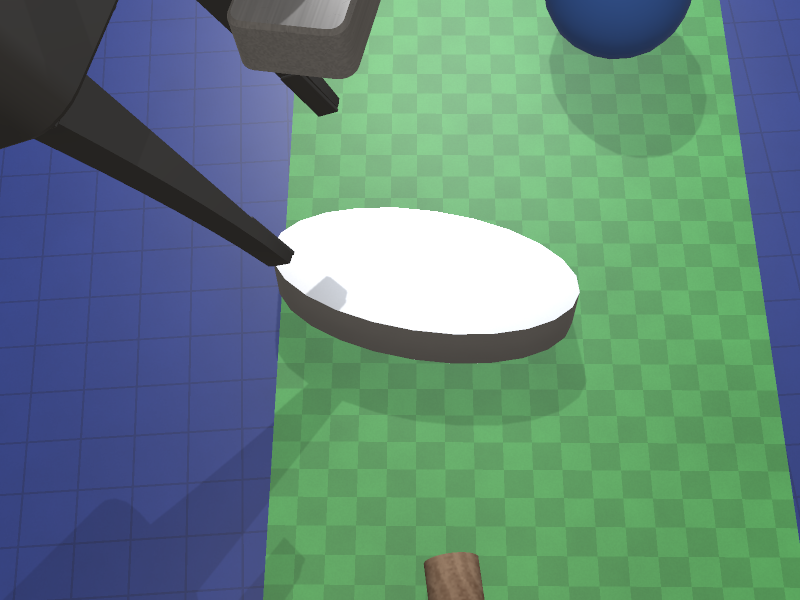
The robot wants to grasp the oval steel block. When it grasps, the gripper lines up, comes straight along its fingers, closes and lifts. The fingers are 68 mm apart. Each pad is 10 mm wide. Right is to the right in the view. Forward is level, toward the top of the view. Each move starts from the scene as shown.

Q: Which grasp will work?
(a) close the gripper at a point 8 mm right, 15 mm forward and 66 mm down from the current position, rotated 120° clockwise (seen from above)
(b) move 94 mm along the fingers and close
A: (b)
